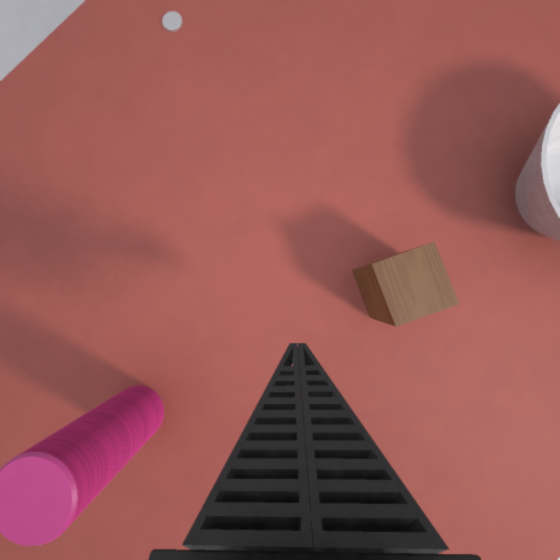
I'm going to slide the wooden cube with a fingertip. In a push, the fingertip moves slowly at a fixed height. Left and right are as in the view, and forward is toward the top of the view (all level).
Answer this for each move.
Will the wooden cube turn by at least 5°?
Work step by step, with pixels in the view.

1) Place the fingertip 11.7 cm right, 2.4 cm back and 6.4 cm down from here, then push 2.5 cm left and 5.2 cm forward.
Center of mass: (397, 284)
Path: (429, 358) to (398, 298)
The line of the push goes through the center of mass.
That leaves almost no lever to turn it.
Answer: No.
